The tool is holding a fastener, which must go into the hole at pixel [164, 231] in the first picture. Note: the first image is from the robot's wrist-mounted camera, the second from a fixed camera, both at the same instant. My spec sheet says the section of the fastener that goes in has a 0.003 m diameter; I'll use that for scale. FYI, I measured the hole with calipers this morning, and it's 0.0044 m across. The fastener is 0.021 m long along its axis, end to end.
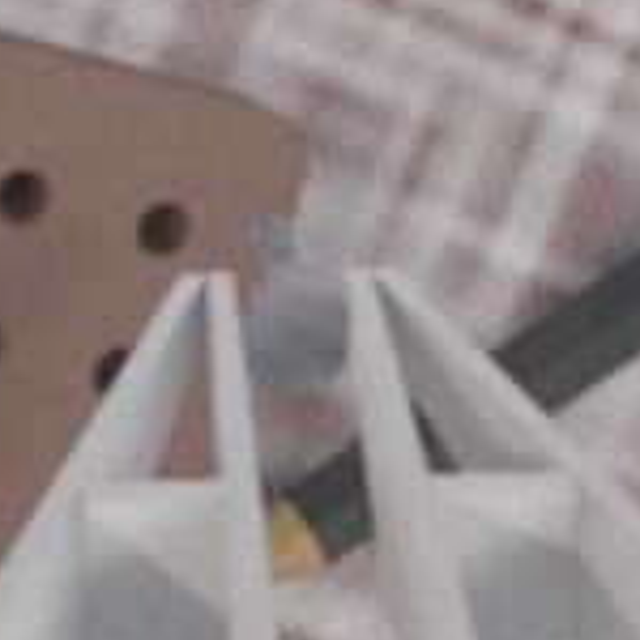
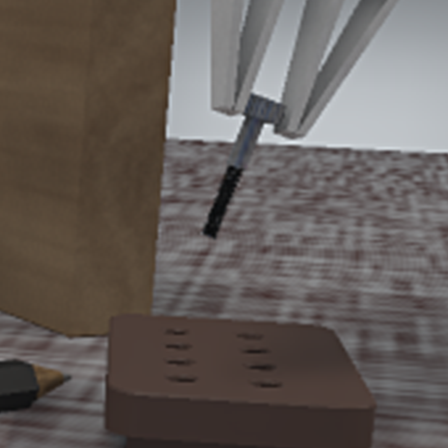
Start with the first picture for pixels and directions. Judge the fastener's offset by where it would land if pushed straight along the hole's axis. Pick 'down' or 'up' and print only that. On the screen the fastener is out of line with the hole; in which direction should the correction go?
down
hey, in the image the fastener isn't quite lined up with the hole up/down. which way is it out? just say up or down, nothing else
up
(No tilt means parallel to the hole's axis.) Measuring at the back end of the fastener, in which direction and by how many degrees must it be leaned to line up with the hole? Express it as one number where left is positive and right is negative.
-18°
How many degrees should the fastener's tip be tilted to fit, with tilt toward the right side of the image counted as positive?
-18°
